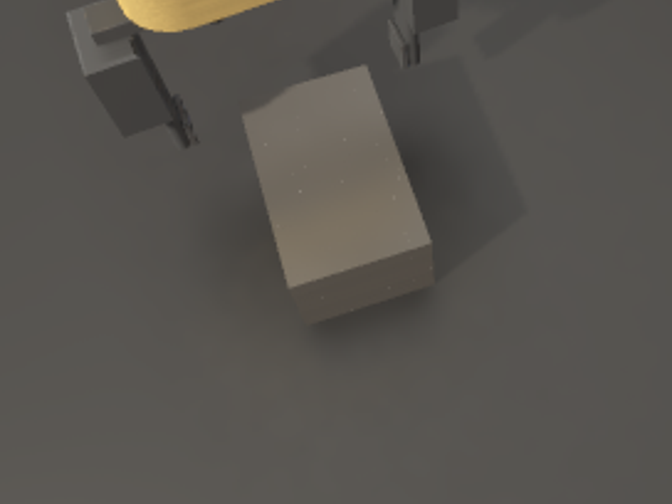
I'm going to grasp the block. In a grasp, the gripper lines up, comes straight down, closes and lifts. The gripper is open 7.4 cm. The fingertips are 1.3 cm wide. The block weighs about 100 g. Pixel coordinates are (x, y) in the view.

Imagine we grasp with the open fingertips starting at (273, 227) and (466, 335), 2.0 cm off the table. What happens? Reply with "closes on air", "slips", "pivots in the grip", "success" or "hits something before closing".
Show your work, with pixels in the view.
Way in: a finger hits the block at (266, 205).
Answer: hits something before closing
